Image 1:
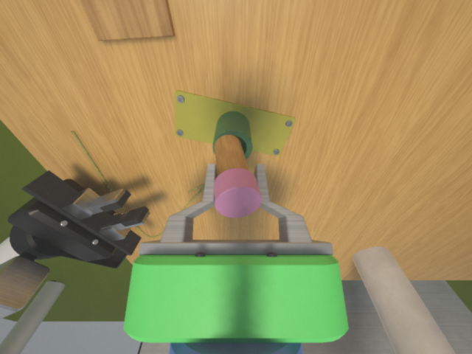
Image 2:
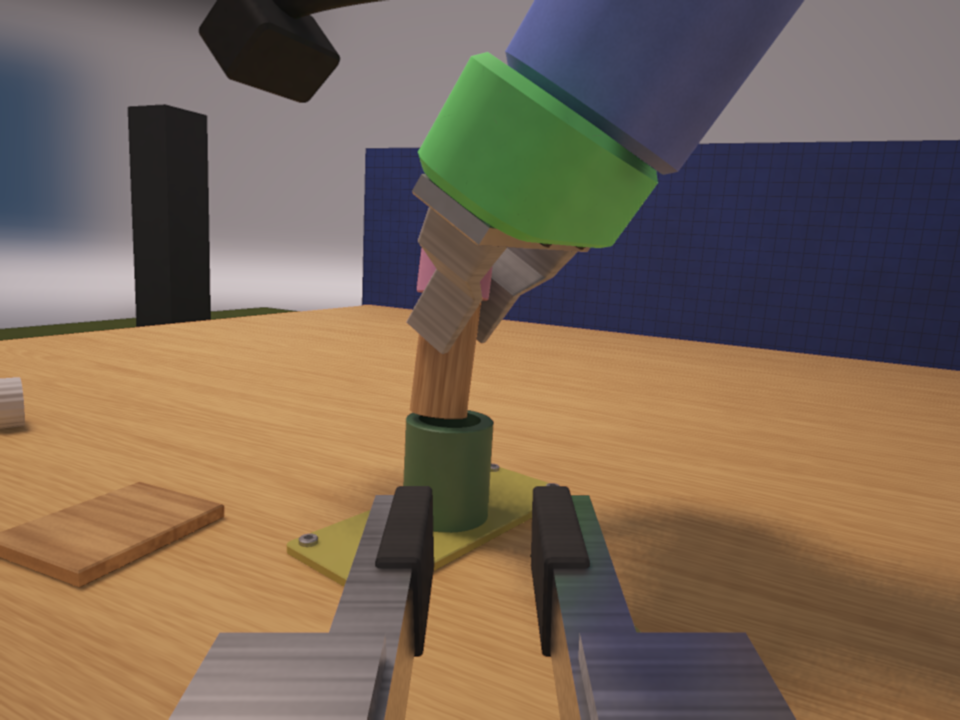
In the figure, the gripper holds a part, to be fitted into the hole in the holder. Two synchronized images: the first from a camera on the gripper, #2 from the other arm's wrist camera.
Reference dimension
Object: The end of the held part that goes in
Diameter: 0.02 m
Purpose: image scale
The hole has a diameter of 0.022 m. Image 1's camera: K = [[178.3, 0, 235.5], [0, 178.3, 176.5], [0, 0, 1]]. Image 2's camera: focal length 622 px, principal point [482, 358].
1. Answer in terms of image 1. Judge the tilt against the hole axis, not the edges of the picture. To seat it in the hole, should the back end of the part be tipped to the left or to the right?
left
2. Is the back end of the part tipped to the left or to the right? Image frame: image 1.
right
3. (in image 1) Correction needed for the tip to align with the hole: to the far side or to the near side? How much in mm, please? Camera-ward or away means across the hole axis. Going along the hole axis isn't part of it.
3 mm to the far side
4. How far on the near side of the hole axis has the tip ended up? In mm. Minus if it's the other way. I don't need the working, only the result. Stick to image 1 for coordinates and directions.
3
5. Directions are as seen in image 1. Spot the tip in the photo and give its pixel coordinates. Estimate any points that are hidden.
[227, 146]
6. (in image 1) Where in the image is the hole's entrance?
[232, 148]
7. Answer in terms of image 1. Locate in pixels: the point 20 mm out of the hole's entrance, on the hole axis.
[232, 164]
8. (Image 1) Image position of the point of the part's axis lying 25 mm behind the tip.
[231, 167]
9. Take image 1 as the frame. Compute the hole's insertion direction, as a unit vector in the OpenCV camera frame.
[0.00, -0.66, 0.75]
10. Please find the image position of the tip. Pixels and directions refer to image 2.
[438, 413]
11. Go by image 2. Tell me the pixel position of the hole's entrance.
[450, 418]
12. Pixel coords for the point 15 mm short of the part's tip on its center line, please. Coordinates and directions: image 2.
[443, 370]
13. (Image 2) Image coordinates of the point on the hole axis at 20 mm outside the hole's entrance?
[452, 363]
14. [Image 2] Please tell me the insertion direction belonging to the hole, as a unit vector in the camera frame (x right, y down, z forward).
[-0.06, 0.98, 0.18]
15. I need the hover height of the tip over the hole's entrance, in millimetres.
2
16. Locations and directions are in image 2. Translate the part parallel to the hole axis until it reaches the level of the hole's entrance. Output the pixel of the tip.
[437, 419]
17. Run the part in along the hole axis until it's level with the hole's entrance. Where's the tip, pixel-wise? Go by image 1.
[228, 145]
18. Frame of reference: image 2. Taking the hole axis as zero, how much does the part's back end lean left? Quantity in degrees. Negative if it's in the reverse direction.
-4
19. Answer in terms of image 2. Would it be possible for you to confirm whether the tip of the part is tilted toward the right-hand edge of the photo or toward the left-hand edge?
It is tilted toward the left-hand edge.
